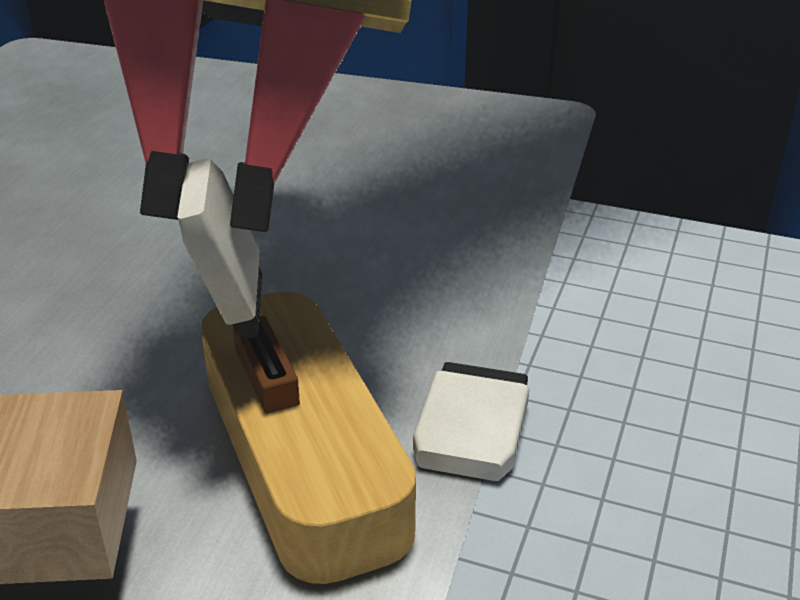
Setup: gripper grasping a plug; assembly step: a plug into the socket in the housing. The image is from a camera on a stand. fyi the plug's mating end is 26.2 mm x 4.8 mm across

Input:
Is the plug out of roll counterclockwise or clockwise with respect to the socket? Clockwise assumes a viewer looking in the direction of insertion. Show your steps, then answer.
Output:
Across its tip, its midline runs from (244, 306) to (260, 302)
Matched to the socket, that would run from (244, 308) to (260, 300)
So it's rolled about 20° clockwise
Answer: Clockwise
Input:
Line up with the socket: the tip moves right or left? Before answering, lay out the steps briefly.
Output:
Tip at (252, 304), socket at (263, 349)
Gap along the axis ≈ 10.6 mm
Pushed straight in, it lands at (255, 335)
Its miss has a component of 6.9 px left
Scale that way ≈ 3.65 px/mm
Offset = 6.9 / 3.65 = 1.9 mm
Answer: Right
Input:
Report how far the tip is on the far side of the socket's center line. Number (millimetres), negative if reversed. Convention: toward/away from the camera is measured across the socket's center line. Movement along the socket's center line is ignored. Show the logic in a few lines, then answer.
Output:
Tip at (252, 304), socket at (263, 349)
Gap along the axis ≈ 10.6 mm
Pushed straight in, it lands at (255, 335)
Its miss has a component of 14.6 px to the far side
Scale that way ≈ 2.19 px/mm
Offset = 14.6 / 2.19 = 6.7 mm
Answer: 6.7
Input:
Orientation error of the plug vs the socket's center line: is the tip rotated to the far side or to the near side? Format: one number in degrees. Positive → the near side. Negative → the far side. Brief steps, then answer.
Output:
If it were straight, the plug would be seen about 55° from end-on
It's seen about 51° from end-on
Its upper end leans 55 - 51 = 4° to the near side, so its tip points to the far side
Answer: -4
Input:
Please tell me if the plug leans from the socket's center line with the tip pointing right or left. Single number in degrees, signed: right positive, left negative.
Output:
16
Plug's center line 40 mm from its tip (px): (196, 191)
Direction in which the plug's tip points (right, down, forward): [0.25, 0.71, 0.66]
